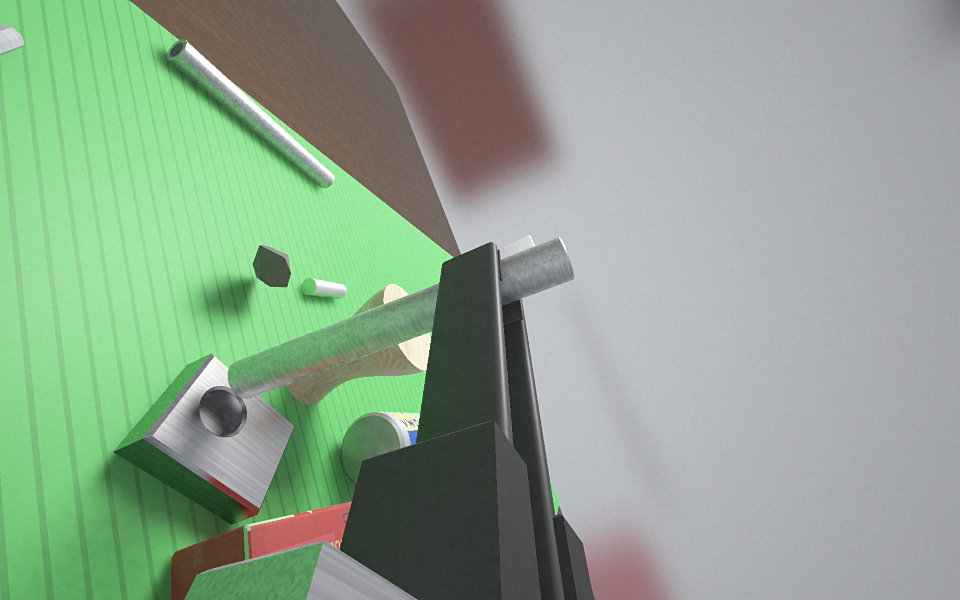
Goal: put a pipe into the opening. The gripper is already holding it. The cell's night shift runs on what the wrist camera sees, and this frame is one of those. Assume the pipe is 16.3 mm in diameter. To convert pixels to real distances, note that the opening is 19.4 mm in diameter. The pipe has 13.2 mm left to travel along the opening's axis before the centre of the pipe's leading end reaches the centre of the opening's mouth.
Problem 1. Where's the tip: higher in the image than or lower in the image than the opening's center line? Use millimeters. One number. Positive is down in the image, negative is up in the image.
-8

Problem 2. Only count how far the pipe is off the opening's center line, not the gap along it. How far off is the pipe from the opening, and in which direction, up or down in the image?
8 mm up

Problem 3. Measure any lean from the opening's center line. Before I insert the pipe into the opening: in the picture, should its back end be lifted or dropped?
Lifted

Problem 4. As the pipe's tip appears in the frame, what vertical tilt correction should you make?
Tip tilted down

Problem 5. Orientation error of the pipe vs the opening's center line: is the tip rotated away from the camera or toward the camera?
Toward

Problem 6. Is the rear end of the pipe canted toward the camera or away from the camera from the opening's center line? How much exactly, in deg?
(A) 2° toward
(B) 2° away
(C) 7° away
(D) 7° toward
B

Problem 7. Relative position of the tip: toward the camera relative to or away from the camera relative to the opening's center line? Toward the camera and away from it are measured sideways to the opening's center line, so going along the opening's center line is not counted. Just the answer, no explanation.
Away

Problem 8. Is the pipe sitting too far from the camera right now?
Yes
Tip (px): (244, 379)
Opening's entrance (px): (224, 411)
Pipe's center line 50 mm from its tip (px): (353, 338)
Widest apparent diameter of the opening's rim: 47 px
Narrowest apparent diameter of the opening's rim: 41 px
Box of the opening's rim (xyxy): [201, 388, 244, 434]
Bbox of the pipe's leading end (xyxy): [227, 360, 259, 398]
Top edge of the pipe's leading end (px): (236, 360)
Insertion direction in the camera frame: [-0.90, 0.40, 0.17]
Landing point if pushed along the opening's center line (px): (218, 390)
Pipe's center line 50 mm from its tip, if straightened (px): (348, 331)
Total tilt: 4°
